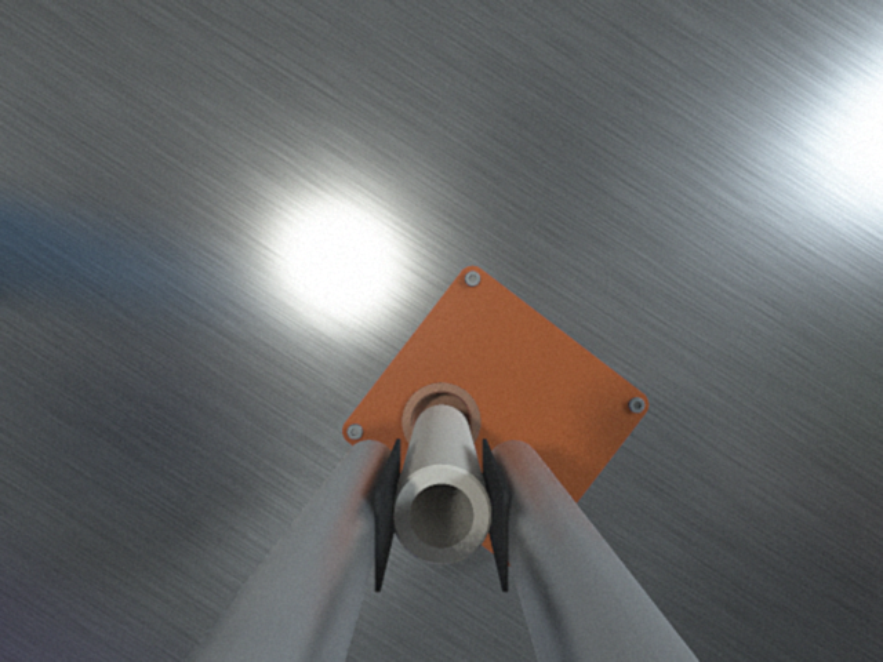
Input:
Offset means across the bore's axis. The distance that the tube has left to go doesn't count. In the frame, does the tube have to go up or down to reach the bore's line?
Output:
It has to go up in the frame.
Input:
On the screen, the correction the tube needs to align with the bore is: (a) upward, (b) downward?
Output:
(a) upward
